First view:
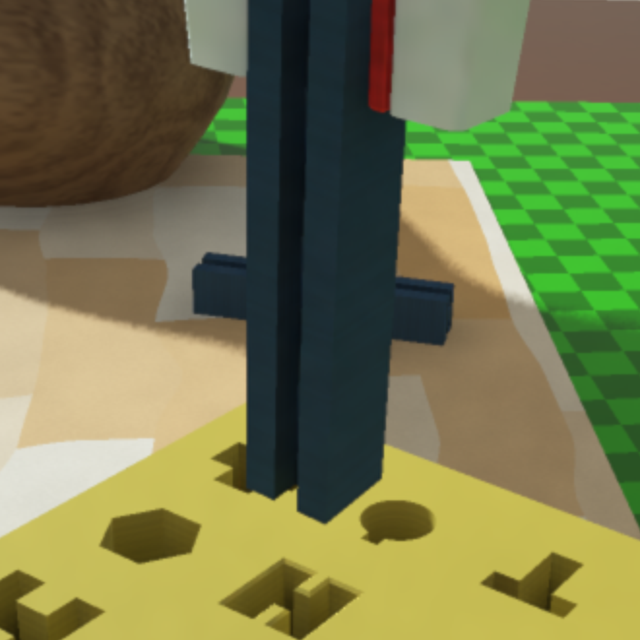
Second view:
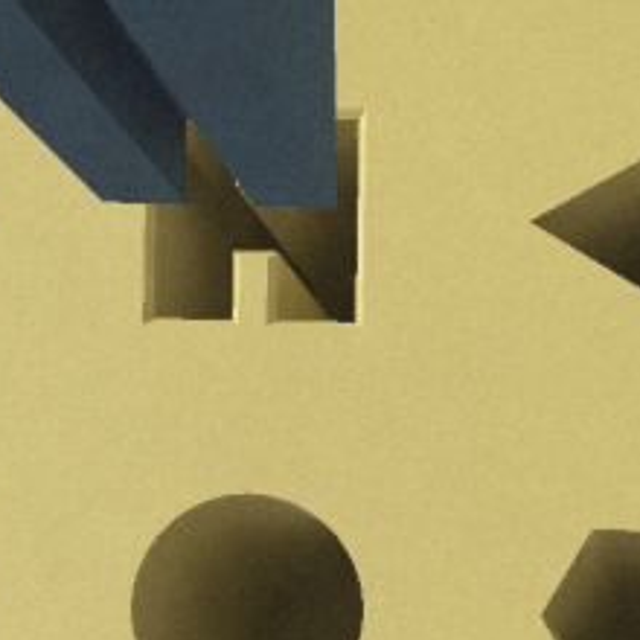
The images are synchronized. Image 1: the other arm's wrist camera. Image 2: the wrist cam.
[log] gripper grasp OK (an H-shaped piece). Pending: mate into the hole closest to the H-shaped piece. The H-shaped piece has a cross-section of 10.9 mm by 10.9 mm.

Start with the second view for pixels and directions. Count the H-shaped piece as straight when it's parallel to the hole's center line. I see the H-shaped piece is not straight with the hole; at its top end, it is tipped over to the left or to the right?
It is tipped to the right.
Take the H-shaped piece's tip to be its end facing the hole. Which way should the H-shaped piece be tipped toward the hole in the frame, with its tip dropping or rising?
dropping
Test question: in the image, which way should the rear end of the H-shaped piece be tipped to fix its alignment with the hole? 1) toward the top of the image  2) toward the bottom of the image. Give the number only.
1
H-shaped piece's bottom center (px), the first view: (314, 485)
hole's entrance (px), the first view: (292, 597)
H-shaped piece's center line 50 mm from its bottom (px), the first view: (330, 56)
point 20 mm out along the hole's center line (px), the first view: (293, 452)
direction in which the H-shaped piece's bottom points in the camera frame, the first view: [-0.11, 0.80, 0.58]
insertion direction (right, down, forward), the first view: [-0.08, 0.86, 0.50]
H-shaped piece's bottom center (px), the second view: (219, 88)
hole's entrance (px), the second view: (254, 216)
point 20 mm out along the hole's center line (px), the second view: (129, 55)
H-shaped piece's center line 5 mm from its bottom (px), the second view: (193, 48)
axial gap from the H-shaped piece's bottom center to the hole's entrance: 16.9 mm
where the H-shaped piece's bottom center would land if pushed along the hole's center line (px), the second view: (310, 219)
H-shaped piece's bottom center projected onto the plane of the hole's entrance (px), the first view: (312, 607)
